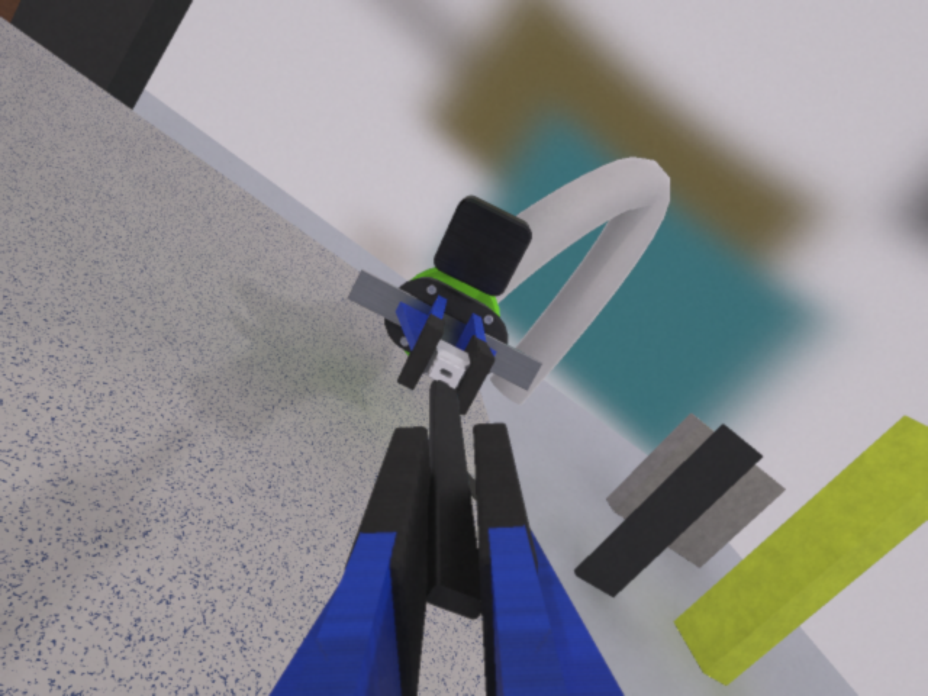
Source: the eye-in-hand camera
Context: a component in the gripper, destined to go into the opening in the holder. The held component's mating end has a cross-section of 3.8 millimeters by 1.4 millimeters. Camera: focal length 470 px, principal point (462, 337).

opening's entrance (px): (446, 373)
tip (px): (443, 383)
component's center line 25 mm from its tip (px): (445, 421)
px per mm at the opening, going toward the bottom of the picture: 3.1
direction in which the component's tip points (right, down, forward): [-0.06, -0.28, 0.96]

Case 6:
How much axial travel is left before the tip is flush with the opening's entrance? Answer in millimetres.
Can't tell exactly from nearly end-on: roughly 3 to 19 mm. A look from the side would settle it.
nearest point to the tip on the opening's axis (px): (446, 380)
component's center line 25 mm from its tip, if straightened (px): (442, 408)

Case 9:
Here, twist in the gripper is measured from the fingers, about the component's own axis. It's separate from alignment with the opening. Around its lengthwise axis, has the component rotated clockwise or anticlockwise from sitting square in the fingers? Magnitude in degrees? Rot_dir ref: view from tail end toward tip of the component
Unclear from this view: somewhere between 55 degrees clockwise and 26 degrees clockwise. I'd look again from closer, or from another side.

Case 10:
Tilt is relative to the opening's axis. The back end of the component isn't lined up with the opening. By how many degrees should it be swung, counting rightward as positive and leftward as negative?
-2°

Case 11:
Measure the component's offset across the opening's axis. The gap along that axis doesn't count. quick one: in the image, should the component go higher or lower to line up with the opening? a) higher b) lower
a

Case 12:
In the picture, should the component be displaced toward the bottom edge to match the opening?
No

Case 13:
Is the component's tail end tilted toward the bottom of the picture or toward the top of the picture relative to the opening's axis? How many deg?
8 degrees down

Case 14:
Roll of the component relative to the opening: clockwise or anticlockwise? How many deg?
Can't tell exactly from this view: somewhere between 6 degrees clockwise and 23 degrees anticlockwise. A closer look or another angle would help.
